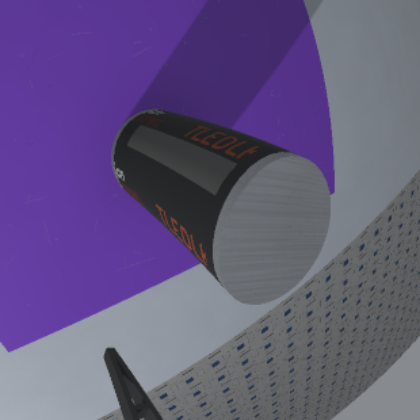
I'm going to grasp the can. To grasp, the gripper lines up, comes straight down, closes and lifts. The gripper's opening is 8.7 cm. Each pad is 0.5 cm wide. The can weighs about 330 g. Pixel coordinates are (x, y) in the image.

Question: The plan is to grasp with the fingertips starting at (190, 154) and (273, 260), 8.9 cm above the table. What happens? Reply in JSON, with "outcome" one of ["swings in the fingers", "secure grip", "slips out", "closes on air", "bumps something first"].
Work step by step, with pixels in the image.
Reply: Way in: clear.
The fingers overlap it by 3.3 cm from their tips.
Width at the pads: 6.5 cm
Once gripped, the pads press on it head-on.
Weight: about 330 g
Center of mass: (205, 184), 0.2 cm horizontally from the middle of where it's gripped
The pads can hold that.
Answer: {"outcome": "secure grip"}
